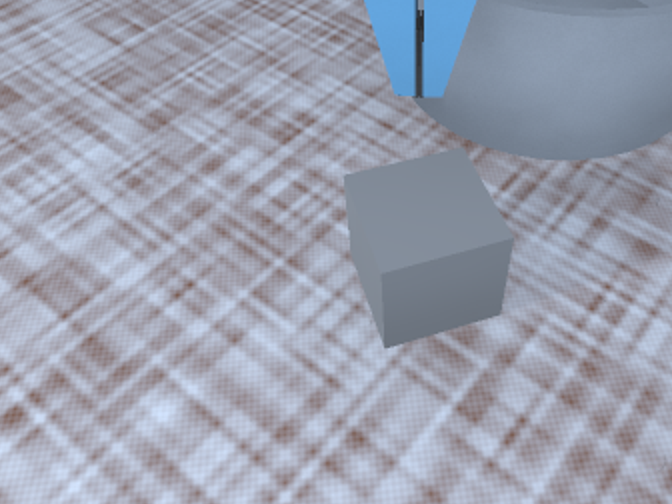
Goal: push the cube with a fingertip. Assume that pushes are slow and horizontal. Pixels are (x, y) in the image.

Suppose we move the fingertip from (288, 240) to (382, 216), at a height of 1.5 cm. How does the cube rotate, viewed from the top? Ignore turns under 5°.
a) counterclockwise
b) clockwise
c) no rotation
b
